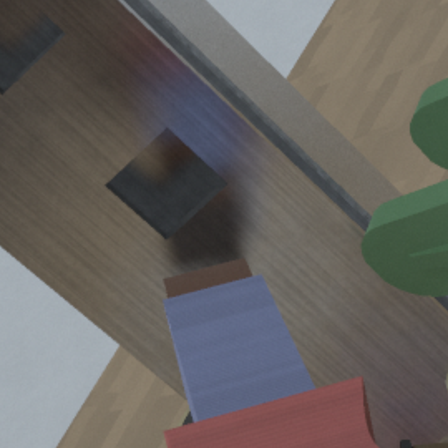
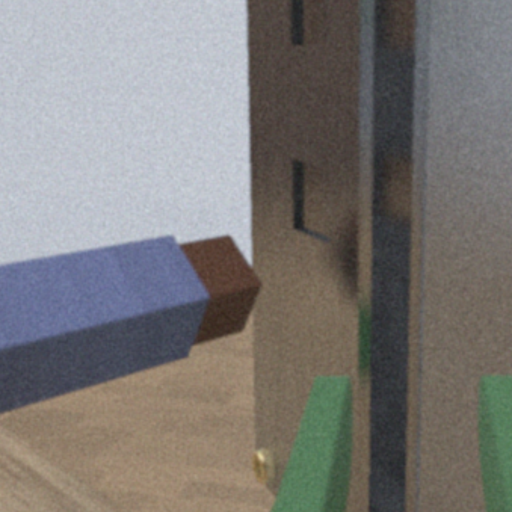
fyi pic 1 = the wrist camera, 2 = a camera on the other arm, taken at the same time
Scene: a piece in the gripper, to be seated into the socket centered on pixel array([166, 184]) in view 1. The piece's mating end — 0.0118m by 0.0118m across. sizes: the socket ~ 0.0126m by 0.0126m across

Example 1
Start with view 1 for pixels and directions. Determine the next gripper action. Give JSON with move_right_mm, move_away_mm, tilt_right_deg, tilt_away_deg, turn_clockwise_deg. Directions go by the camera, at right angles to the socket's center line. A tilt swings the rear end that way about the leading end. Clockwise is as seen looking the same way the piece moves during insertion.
{"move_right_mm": -4.2, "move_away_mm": -14.5, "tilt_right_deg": -5, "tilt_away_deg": 3, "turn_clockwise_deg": -33}

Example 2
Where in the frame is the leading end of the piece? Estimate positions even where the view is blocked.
(211, 303)

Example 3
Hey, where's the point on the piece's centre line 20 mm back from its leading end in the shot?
(235, 366)

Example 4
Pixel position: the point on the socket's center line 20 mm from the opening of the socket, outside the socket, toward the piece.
(173, 244)

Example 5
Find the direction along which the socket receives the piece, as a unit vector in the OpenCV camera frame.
[-0.16, -0.38, 0.91]

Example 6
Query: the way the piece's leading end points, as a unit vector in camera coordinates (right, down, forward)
[-0.24, -0.31, 0.92]

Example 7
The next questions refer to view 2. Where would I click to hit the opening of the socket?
(310, 200)

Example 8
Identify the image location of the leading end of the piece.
(238, 282)

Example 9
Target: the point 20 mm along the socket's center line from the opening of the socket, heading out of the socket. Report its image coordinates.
(195, 214)

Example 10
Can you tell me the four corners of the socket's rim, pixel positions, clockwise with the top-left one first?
(292, 158), (330, 168), (330, 244), (292, 228)

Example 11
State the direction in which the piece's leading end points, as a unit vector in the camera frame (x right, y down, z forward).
[0.72, -0.11, 0.69]

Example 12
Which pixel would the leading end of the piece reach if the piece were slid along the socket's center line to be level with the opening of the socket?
(295, 271)

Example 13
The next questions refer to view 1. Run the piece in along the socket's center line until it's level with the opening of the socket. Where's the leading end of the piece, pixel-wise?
(206, 269)
